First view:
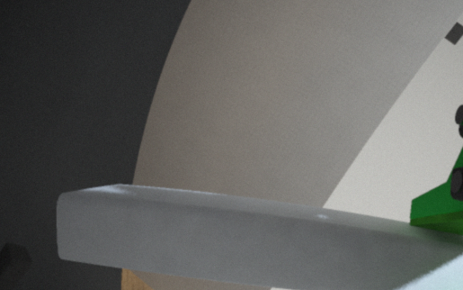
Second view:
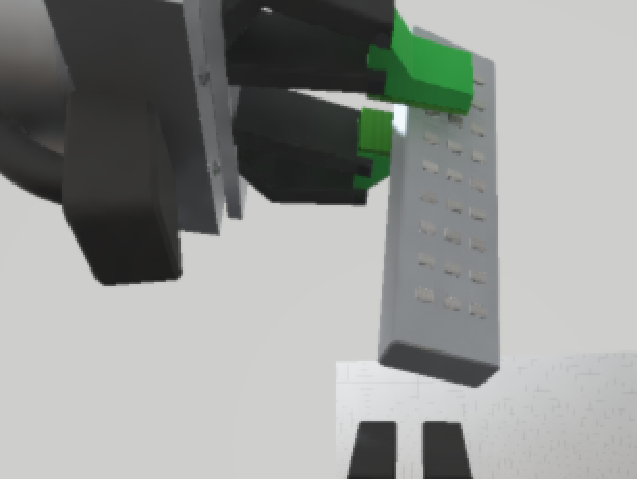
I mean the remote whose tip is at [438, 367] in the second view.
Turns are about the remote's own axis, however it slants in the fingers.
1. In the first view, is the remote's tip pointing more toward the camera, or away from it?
Away

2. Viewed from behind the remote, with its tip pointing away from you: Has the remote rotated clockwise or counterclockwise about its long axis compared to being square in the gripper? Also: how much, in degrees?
Counterclockwise, 12.4 degrees

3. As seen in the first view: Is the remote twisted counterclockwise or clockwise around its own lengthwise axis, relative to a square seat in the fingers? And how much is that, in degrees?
Counterclockwise, 12.4 degrees

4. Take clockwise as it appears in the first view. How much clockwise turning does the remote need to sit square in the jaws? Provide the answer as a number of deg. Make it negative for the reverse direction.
12.4

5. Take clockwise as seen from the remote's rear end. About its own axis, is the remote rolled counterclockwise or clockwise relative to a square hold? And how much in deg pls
Counterclockwise, 12.4 degrees
